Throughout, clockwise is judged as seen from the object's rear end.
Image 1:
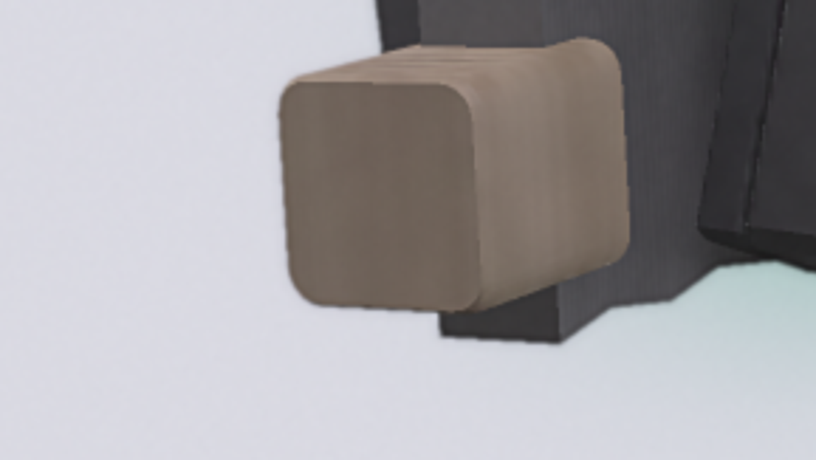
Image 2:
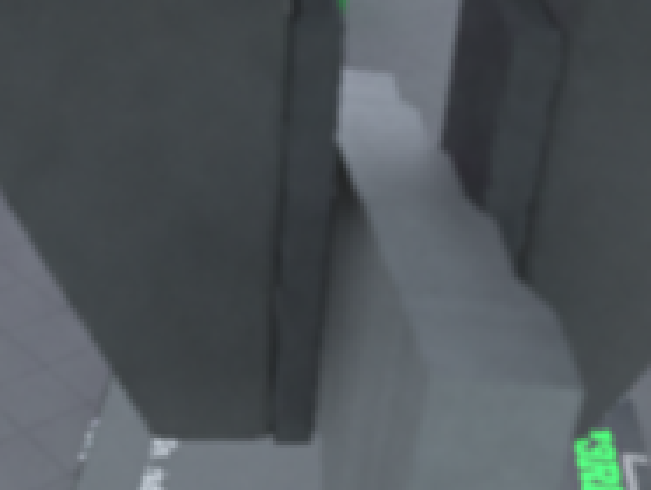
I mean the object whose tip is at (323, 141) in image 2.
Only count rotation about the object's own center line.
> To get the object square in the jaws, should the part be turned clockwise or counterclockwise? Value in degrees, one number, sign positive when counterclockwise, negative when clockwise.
5
